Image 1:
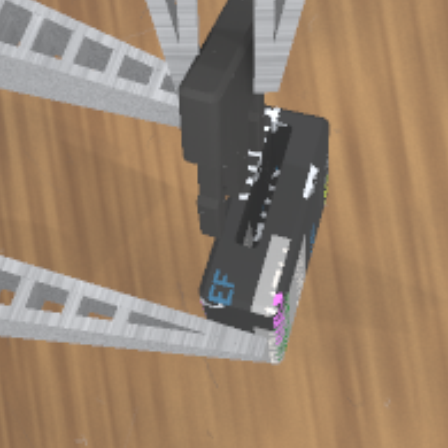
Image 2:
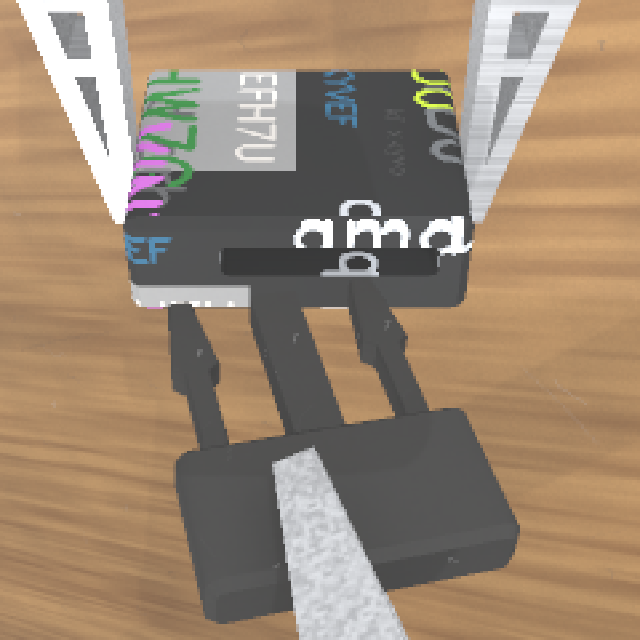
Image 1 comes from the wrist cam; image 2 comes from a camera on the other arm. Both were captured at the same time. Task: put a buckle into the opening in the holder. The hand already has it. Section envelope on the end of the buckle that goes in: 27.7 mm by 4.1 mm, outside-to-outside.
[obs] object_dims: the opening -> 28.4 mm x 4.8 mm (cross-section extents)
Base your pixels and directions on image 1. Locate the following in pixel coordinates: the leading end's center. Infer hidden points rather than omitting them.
(233, 186)
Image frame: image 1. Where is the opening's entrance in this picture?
(264, 182)
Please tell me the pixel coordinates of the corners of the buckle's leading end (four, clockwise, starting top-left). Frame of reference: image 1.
(244, 138), (264, 143), (220, 239), (199, 233)
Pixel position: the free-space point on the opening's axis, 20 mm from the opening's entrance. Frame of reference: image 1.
(259, 136)
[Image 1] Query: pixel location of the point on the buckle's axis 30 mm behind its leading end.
(231, 73)
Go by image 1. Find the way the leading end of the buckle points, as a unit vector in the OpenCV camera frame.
[0.01, 0.68, 0.73]
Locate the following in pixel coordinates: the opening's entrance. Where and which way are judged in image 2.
(330, 261)
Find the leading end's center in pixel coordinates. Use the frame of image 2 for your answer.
(270, 302)
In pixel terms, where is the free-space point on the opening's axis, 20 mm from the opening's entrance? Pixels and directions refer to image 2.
(333, 376)
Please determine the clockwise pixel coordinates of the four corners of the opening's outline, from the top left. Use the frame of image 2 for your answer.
(219, 248), (441, 248), (438, 275), (221, 275)
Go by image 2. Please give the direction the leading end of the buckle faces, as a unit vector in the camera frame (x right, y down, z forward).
[-0.25, -0.64, 0.72]
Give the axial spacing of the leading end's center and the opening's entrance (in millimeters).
11.3 mm
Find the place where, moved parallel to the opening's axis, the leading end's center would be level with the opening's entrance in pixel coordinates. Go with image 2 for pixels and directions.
(272, 240)
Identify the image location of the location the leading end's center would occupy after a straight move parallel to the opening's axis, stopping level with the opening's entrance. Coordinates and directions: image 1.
(237, 211)
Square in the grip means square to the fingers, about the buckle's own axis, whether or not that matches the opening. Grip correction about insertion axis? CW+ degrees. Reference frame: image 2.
-21°
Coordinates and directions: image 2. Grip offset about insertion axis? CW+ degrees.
+21°
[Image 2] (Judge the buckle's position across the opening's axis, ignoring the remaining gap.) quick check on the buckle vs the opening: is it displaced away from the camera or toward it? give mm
toward the camera, 3.7 mm
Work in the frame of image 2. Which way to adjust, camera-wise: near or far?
Far.
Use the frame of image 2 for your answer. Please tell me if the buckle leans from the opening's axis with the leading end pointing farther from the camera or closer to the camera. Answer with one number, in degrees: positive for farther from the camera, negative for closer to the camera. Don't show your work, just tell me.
1
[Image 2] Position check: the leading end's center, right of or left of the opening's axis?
left
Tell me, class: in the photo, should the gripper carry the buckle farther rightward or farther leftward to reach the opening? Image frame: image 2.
It should carry it farther rightward.
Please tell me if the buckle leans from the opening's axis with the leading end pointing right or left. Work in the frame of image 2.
left
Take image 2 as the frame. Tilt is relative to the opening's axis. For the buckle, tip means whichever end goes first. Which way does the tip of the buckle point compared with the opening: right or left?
Left
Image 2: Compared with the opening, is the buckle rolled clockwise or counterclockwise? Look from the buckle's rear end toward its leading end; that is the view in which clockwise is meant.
clockwise
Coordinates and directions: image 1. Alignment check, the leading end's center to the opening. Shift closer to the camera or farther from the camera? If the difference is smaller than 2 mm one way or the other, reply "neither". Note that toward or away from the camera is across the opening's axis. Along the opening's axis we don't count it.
farther
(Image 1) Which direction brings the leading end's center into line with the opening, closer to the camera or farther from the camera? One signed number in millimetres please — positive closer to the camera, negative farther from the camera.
-5.5
